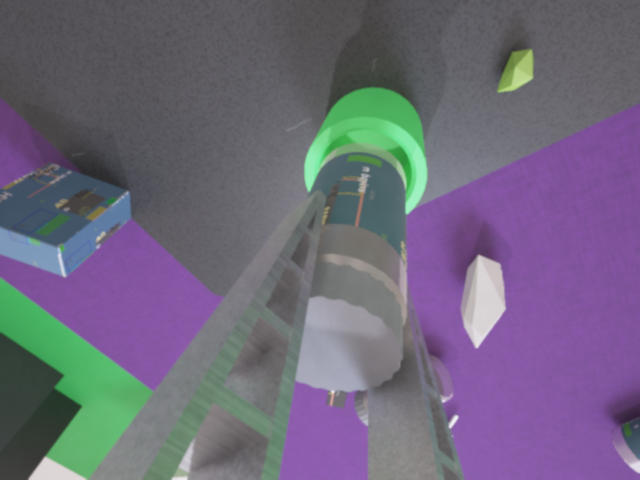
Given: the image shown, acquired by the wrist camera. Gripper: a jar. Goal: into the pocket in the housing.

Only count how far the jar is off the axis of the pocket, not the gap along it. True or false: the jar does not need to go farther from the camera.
False
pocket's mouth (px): (363, 177)
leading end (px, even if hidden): (360, 183)
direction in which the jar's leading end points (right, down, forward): [0.19, -0.59, 0.78]
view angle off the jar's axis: 28°
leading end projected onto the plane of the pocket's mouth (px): (364, 168)
